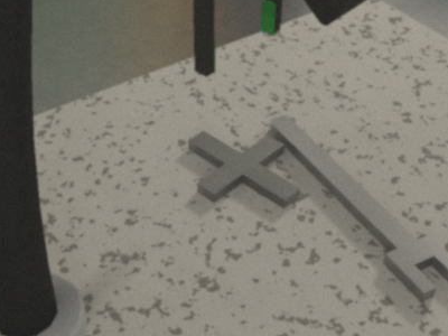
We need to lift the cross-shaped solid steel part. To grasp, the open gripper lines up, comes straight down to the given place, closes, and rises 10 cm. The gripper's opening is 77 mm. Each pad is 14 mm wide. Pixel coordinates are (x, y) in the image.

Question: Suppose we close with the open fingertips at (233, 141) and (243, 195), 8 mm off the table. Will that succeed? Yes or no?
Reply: Yes
